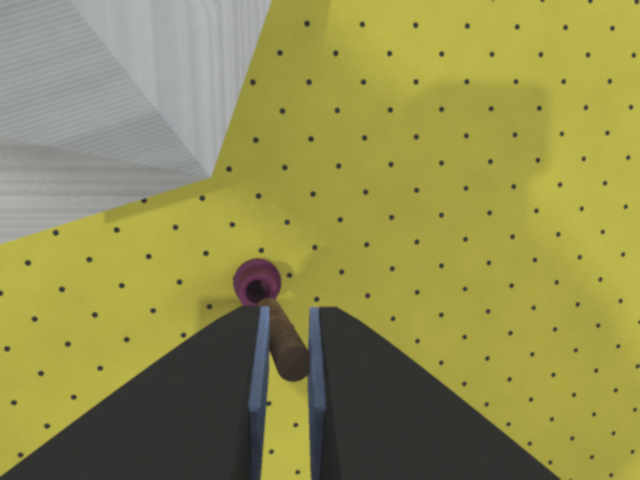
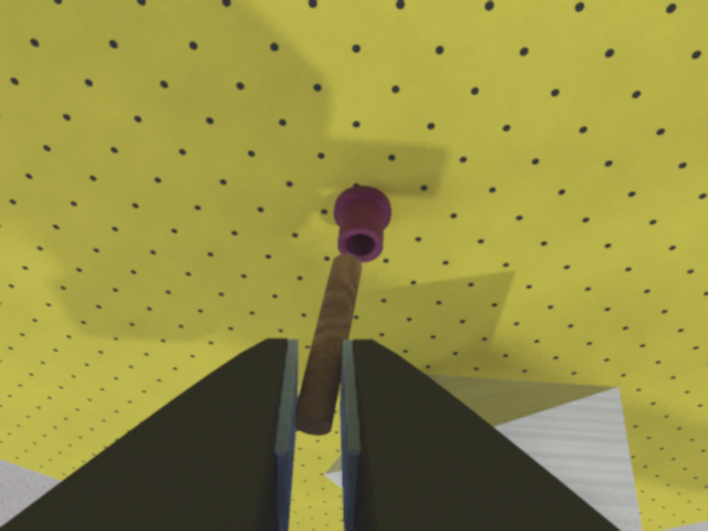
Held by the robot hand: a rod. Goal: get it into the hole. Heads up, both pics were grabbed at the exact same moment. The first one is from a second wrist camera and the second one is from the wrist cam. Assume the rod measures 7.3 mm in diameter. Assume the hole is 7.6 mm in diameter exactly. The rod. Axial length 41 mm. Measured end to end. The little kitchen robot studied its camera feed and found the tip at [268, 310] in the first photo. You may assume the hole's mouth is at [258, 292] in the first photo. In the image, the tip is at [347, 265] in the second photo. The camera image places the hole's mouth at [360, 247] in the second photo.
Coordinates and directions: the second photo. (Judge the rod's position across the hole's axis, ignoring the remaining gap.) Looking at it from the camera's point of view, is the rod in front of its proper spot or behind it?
front
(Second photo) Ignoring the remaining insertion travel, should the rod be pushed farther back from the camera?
Yes.
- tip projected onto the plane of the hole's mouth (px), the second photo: [349, 238]
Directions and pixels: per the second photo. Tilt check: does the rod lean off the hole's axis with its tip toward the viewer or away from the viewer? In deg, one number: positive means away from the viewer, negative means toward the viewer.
-1.3
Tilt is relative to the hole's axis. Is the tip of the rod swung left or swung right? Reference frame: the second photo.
It's swung right.
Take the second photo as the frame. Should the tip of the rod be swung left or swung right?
It should be swung left.
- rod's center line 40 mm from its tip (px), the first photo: [293, 361]
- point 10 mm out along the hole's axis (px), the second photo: [358, 274]
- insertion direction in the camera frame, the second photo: [0.06, -0.69, 0.72]
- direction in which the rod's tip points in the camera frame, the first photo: [-0.23, -0.10, 0.97]
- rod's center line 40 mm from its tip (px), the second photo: [313, 418]
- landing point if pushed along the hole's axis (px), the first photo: [267, 301]
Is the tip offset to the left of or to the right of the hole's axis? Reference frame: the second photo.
left
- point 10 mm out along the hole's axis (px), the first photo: [258, 301]
